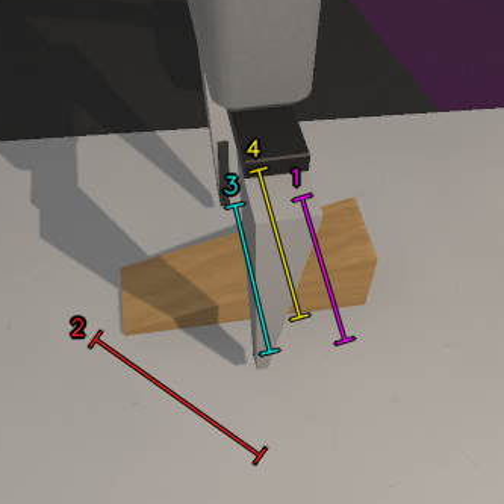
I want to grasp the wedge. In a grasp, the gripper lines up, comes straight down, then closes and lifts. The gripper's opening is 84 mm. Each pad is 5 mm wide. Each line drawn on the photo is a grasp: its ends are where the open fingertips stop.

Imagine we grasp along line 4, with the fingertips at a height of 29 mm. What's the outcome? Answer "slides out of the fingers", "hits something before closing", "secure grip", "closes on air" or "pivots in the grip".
closes on air
